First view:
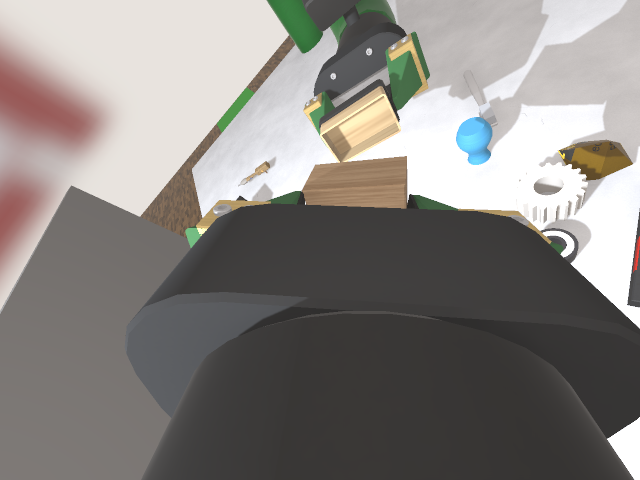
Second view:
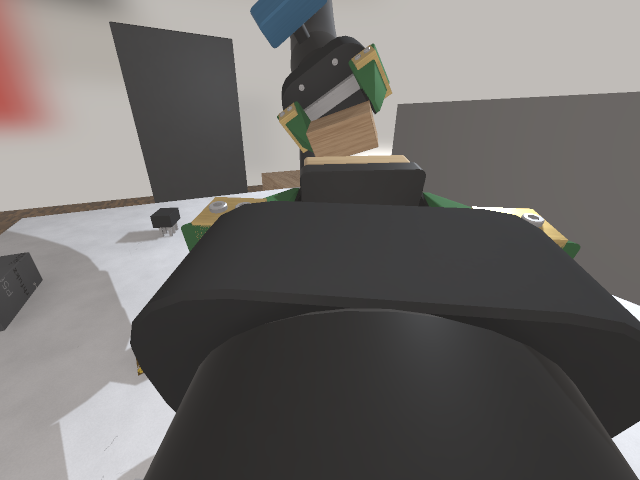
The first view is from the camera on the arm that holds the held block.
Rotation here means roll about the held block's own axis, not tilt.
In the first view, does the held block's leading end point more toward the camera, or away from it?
Away
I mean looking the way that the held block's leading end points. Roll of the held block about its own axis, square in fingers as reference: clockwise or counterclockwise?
Counterclockwise
